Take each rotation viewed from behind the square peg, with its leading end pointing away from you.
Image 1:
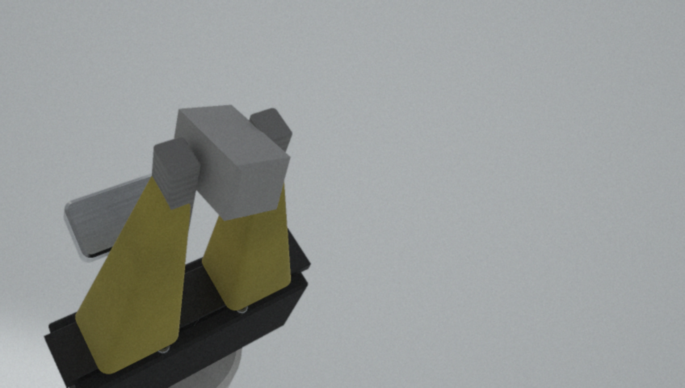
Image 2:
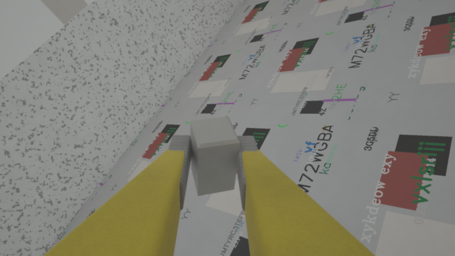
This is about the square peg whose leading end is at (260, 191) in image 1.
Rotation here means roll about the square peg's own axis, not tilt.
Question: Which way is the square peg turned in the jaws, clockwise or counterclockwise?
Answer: Counterclockwise
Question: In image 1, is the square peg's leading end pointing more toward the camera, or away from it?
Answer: Toward
